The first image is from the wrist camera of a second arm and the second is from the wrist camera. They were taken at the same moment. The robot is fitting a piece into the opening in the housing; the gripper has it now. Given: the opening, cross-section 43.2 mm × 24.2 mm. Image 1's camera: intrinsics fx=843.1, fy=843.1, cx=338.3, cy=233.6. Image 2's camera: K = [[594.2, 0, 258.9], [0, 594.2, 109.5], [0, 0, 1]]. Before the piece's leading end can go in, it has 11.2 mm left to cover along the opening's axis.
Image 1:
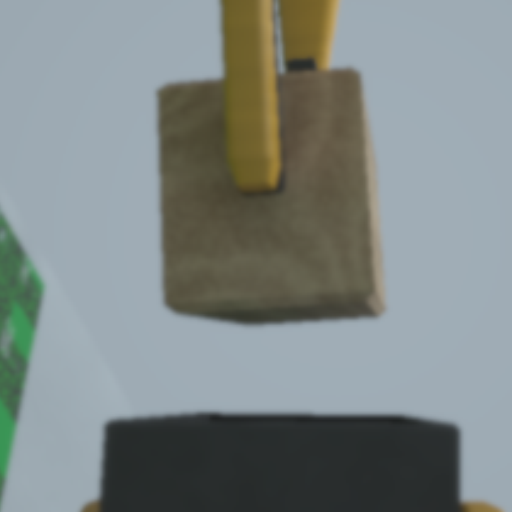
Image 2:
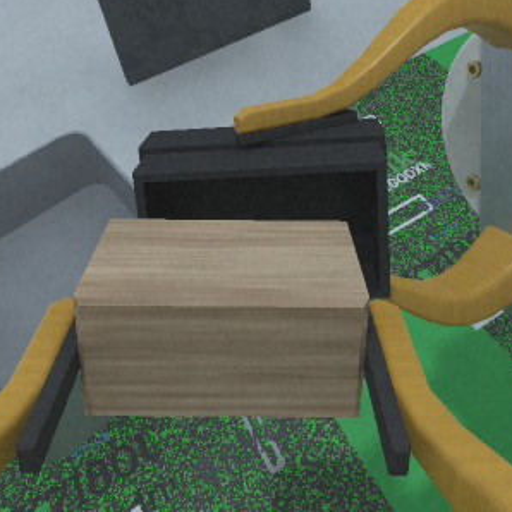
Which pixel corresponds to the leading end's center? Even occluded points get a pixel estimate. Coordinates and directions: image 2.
(228, 269)

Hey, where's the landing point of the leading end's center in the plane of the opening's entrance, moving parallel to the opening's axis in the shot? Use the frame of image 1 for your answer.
(294, 415)

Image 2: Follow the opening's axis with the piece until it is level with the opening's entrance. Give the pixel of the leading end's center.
(235, 240)

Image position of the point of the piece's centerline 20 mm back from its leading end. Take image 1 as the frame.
(287, 146)

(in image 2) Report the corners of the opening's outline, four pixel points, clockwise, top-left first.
(142, 182), (376, 170), (380, 290), (157, 299)

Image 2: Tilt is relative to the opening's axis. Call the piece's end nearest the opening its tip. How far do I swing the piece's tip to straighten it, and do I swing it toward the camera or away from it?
3°, away from the camera

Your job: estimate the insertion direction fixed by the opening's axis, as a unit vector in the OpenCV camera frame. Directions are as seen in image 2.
[0.05, -0.24, 0.97]

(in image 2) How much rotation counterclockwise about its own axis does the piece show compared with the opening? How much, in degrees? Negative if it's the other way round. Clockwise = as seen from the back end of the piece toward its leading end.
-5

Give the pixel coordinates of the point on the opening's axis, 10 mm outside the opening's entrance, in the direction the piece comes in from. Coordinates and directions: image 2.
(260, 262)

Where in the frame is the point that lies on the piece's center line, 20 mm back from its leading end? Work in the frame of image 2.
(222, 350)

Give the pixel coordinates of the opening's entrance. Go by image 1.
(295, 416)

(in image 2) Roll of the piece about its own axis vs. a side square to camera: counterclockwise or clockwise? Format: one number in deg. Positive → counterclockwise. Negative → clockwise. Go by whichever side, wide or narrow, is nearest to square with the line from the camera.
+4

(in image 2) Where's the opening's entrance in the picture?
(263, 237)

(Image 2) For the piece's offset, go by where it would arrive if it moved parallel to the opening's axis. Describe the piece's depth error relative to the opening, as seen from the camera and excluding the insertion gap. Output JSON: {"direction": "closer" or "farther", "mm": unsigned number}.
{"direction": "farther", "mm": 1.5}

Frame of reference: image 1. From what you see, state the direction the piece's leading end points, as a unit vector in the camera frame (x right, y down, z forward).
[0.06, 0.99, -0.14]

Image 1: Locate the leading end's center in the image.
(296, 316)

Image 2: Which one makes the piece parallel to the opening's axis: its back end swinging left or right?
Left

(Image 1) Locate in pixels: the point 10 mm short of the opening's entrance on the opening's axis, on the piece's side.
(297, 322)
